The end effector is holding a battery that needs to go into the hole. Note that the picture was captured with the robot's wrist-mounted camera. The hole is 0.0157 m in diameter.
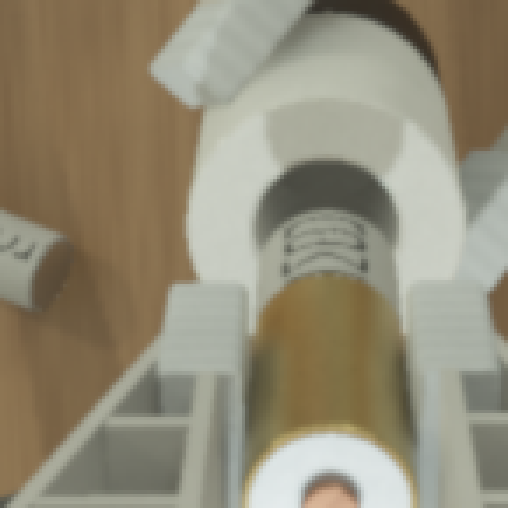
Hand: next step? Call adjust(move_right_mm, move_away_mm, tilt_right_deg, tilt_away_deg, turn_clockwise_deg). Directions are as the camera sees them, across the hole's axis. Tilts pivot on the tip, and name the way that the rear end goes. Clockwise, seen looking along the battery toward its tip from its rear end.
adjust(0.0, 0.0, 0, 0, 0)
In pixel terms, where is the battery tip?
(327, 275)
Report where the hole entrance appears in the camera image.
(327, 230)
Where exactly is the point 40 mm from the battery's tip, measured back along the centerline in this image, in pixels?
(329, 451)
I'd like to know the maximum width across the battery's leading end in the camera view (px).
140 px
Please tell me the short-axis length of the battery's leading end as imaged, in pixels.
130 px
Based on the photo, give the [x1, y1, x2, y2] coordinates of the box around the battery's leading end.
[257, 209, 397, 340]
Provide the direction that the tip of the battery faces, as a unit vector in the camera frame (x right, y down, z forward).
[-0.03, -0.46, 0.89]
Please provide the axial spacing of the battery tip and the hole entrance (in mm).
13 mm
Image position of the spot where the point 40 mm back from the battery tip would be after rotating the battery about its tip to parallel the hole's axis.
(329, 451)
